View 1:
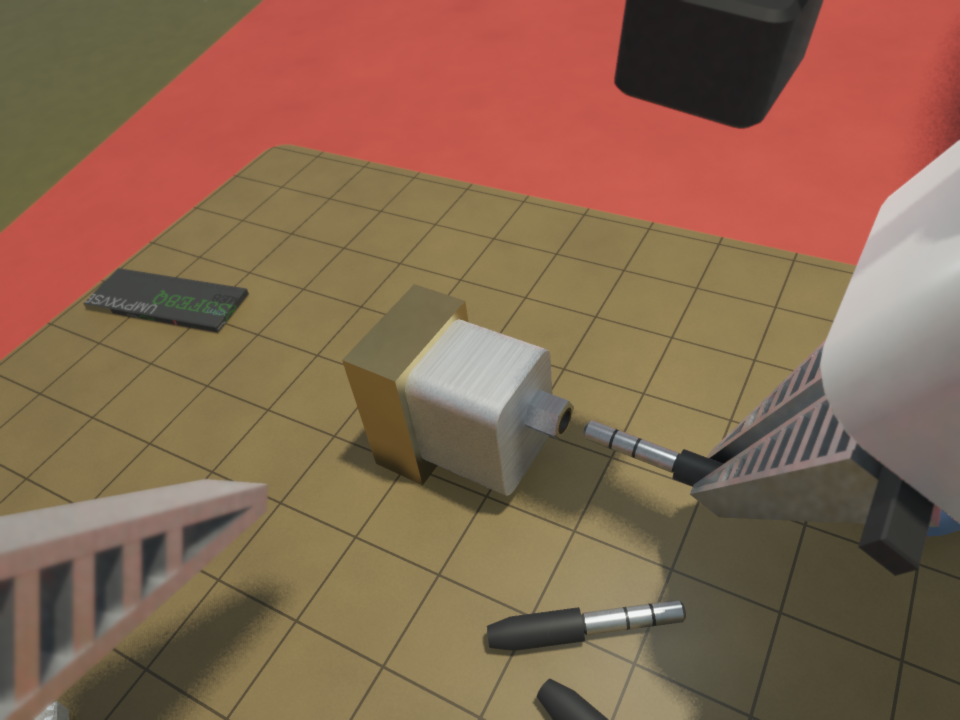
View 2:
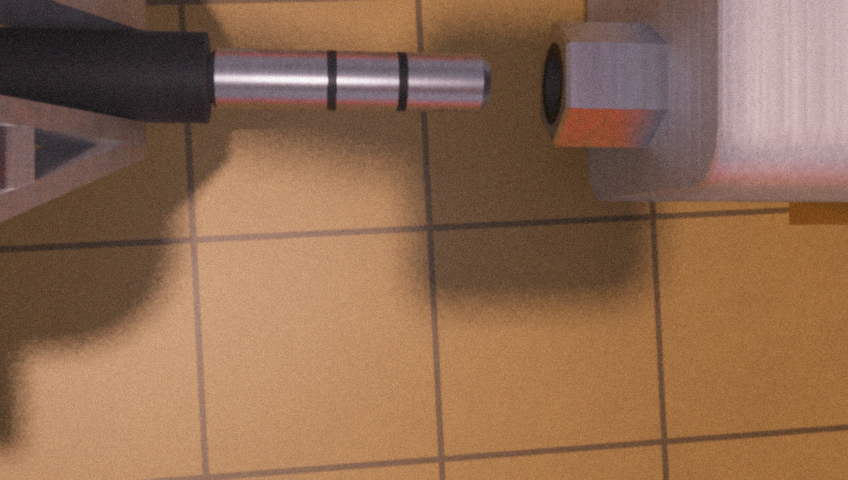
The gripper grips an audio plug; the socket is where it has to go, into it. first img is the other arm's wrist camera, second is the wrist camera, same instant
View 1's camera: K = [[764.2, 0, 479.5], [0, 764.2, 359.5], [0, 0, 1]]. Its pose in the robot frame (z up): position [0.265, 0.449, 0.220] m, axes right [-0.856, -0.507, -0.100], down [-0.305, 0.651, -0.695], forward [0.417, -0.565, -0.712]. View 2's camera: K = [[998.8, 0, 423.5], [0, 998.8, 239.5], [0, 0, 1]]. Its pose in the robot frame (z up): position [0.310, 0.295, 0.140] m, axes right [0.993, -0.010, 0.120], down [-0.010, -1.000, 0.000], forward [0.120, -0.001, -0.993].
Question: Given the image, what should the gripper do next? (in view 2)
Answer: It's lined up and straight, so guide it straight in.
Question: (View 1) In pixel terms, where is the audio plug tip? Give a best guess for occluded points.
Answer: [586, 428]
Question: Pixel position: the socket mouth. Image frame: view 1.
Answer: [565, 420]
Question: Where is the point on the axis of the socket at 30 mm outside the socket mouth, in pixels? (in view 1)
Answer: [655, 455]
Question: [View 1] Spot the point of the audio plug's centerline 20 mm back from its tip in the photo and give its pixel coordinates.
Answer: [646, 451]
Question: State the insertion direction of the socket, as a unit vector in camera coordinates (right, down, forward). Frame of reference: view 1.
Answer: [-0.85, -0.31, 0.42]
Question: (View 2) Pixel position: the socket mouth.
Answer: [552, 83]
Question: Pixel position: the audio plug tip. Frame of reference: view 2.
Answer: [487, 83]
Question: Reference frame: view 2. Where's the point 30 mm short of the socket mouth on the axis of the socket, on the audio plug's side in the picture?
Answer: [277, 78]
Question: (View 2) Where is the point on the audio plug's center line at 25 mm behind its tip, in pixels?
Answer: [255, 79]
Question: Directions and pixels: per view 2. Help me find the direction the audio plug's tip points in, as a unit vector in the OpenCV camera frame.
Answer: [0.99, 0.00, 0.12]
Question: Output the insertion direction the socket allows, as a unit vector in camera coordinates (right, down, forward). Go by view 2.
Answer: [0.99, 0.00, 0.12]
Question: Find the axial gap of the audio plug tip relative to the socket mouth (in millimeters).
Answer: 7.3
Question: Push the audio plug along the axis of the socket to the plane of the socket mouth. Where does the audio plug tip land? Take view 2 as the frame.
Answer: [552, 84]
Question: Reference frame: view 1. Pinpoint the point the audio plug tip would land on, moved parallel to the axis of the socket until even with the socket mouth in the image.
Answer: [565, 420]
